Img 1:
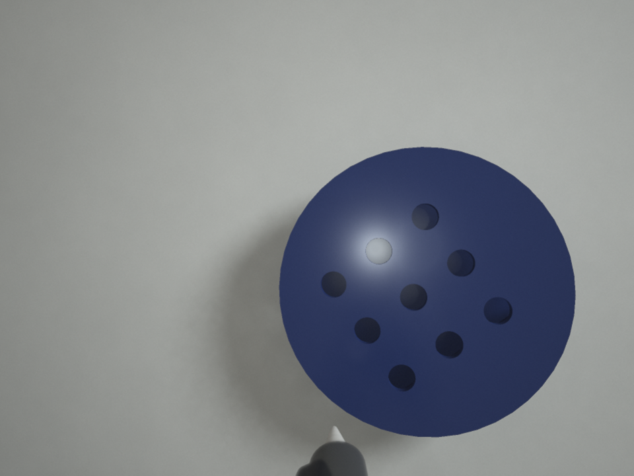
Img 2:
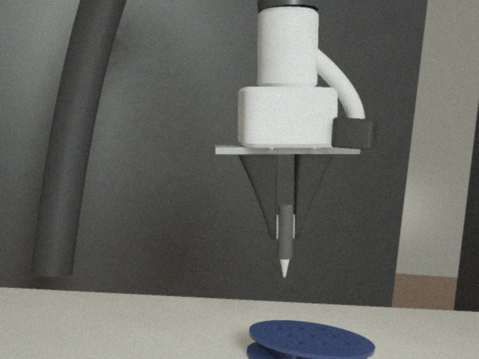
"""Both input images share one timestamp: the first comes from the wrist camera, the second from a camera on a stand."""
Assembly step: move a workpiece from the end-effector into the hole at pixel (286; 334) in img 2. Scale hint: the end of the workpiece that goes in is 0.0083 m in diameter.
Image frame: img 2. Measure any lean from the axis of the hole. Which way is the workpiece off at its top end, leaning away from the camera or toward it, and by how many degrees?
Toward the camera, 7°

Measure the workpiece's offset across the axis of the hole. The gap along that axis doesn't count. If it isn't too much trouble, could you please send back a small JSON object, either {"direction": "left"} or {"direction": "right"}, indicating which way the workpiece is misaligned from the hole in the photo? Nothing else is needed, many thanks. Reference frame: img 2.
{"direction": "left"}

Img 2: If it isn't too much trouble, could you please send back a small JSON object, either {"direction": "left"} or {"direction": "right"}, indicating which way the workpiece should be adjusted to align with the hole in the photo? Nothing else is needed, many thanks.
{"direction": "right"}

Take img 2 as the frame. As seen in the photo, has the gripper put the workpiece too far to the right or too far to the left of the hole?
It has put it too far to the left.

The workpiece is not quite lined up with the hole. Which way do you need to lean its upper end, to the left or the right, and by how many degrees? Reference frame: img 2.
To the right, 6°

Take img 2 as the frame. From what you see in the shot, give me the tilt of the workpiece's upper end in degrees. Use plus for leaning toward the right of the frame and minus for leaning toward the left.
-6°

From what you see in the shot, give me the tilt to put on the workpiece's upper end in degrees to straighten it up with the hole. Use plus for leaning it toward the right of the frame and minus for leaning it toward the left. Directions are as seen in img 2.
6°

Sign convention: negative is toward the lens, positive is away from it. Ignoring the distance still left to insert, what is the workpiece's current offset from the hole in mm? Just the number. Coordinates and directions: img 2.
36.6
